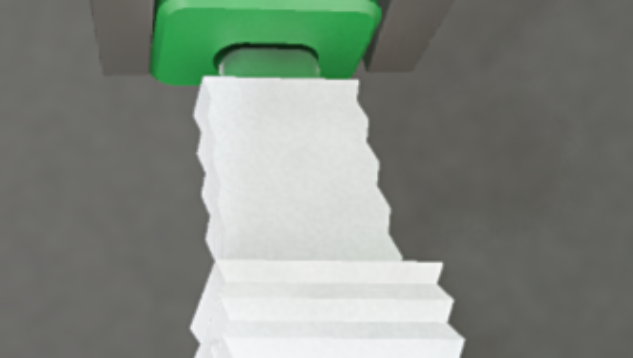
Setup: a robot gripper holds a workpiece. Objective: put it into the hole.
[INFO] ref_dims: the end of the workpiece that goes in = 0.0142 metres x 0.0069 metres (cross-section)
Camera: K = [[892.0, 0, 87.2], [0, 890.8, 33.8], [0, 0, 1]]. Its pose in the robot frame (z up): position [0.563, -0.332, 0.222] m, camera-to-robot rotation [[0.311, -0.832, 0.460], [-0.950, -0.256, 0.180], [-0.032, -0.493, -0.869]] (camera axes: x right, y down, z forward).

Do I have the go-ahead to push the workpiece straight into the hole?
Yes. It's lined up and straight, so push it straight in.

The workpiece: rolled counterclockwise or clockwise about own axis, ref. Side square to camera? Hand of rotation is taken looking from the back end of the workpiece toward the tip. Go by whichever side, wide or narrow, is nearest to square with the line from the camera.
Clockwise

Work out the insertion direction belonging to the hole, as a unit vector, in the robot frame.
[0.94, 0.32, -0.16]

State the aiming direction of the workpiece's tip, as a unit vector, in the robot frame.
[0.93, 0.32, -0.16]

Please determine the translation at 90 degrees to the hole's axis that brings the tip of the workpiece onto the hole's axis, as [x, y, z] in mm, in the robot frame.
[-0.1, 0.4, 0.4]
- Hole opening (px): [265, 60]
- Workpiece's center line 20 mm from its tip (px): [288, 183]
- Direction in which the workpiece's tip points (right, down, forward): [-0.01, -0.78, 0.63]
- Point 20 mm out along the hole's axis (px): [284, 181]

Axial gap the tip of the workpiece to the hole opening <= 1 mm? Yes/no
Yes
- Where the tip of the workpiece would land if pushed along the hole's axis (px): [267, 61]
